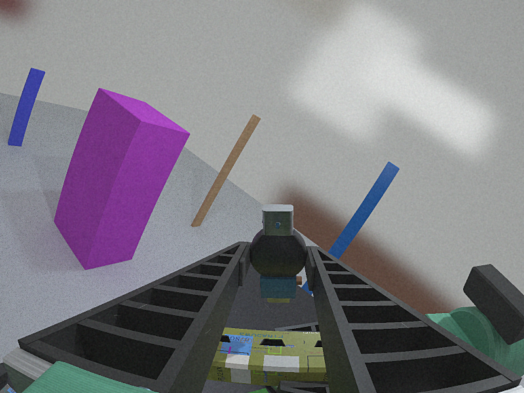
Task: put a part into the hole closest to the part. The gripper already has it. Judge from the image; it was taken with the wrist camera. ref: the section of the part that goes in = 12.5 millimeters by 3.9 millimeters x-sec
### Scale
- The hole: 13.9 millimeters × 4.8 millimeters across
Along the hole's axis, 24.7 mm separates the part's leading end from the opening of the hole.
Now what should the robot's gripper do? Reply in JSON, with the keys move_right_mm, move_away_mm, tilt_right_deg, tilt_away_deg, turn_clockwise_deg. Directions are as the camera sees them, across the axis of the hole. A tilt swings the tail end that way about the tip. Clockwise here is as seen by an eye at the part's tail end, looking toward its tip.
{"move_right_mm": -2.2, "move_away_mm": -10.2, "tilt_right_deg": 2, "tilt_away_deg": 13, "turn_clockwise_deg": 0}
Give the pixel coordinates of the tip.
[278, 300]
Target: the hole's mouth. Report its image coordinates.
[272, 342]
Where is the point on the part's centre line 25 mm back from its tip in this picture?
[278, 269]
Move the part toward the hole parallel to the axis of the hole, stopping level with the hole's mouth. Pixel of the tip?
[276, 331]
